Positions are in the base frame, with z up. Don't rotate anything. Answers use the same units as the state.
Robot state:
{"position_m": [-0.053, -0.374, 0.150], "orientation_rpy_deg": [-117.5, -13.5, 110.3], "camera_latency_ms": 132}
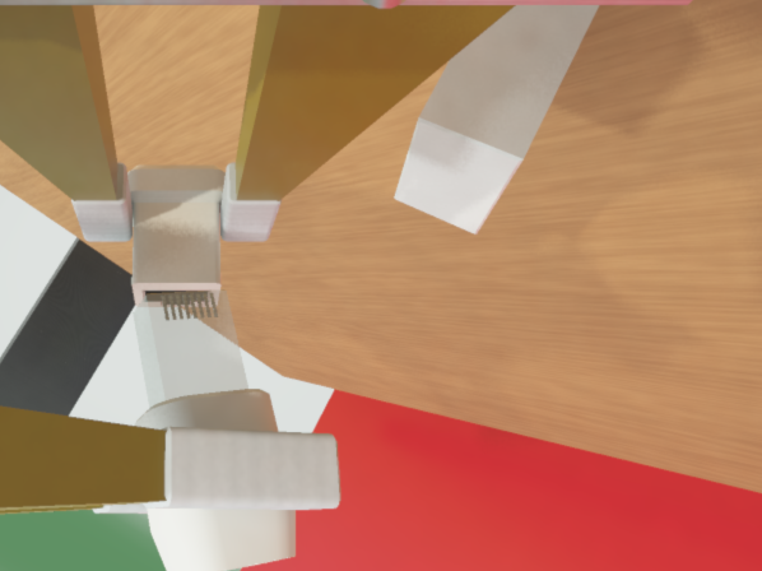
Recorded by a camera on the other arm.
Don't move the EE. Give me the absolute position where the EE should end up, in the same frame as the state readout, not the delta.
[-0.053, -0.374, 0.150]
